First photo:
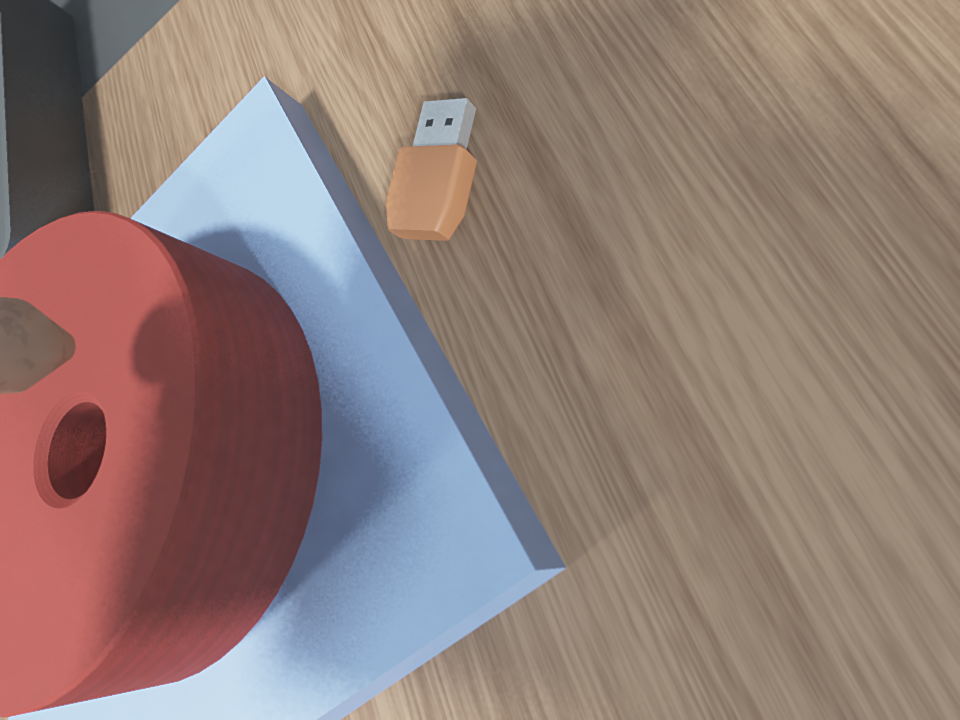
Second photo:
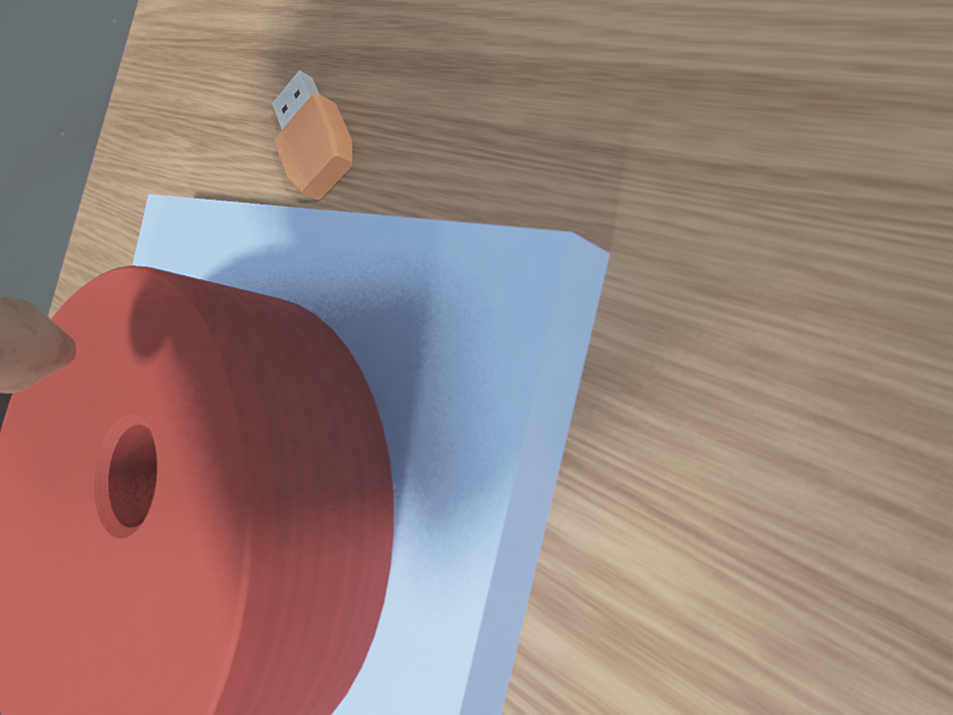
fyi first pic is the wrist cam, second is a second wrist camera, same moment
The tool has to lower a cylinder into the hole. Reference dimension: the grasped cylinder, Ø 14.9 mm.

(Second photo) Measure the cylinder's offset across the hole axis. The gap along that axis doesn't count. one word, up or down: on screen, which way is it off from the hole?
up
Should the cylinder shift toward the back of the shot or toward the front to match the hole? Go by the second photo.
Toward the front
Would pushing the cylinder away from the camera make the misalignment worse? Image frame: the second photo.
Yes
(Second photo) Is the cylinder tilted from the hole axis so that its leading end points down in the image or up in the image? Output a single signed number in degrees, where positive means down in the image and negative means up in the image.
-3
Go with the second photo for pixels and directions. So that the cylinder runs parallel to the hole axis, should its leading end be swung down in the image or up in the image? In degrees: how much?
down, 3°
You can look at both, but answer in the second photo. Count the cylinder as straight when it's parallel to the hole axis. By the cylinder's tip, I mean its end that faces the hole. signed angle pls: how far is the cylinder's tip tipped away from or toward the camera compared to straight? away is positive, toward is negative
+16°
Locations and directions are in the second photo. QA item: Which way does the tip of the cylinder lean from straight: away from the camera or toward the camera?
The tip leans 16° away from the camera.
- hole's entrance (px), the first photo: (68, 448)
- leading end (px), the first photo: (64, 346)
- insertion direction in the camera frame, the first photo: [0.47, 0.22, 0.85]
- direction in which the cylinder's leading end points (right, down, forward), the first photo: [0.32, 0.00, 0.95]
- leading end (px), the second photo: (65, 350)
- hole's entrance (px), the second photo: (124, 475)
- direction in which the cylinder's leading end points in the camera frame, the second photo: [0.35, 0.08, 0.93]
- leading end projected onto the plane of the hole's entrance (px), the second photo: (135, 359)
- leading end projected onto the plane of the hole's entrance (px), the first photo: (129, 362)
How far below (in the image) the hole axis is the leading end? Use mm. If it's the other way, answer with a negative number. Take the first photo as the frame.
-17.5
